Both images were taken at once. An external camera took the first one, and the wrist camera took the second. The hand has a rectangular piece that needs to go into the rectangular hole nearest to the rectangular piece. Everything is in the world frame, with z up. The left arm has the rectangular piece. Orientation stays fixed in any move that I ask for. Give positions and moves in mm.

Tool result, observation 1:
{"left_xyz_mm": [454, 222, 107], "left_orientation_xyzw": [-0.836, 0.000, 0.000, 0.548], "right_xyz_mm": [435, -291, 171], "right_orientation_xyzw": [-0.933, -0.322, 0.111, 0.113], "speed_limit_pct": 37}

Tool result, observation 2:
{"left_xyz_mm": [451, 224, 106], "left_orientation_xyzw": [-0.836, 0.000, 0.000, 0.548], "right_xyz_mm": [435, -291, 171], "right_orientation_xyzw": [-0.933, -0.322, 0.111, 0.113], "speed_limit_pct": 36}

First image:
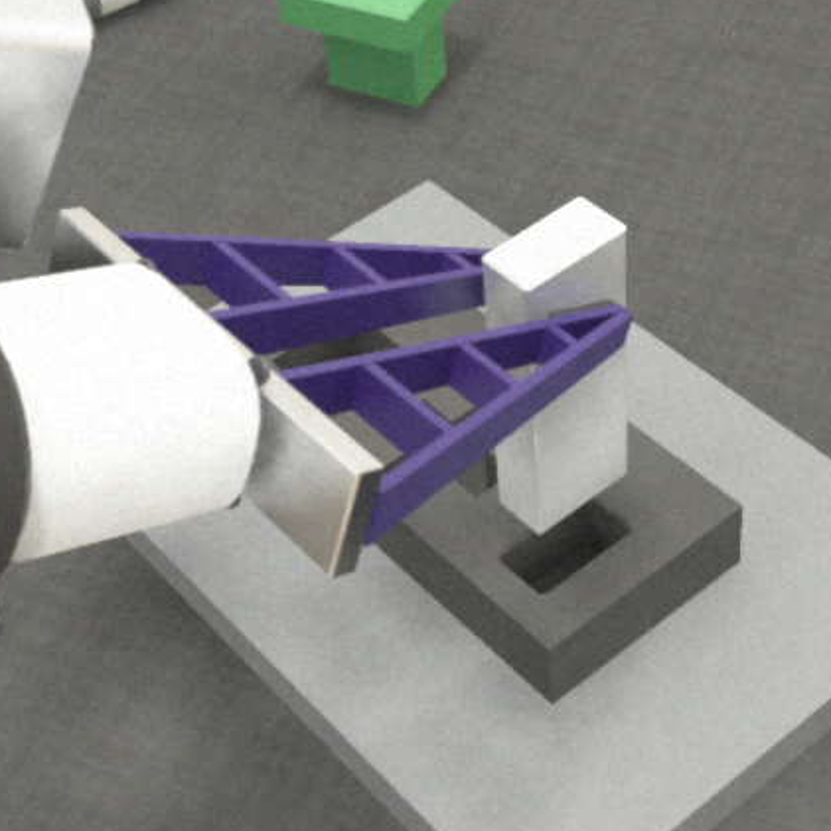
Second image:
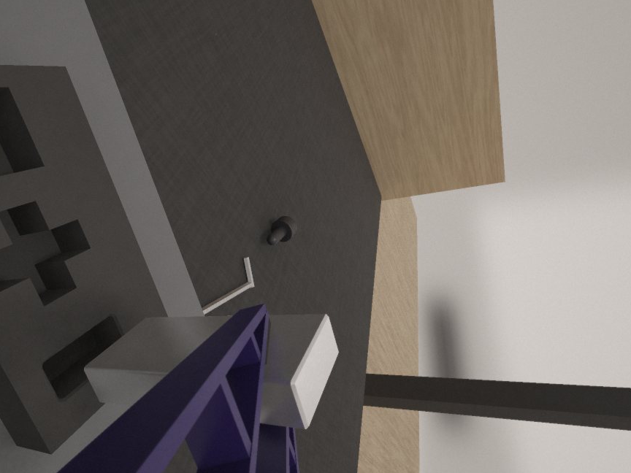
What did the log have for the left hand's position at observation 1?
[454, 222, 107]
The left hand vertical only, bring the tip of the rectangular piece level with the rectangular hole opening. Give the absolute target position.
[451, 224, 87]
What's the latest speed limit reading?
36%
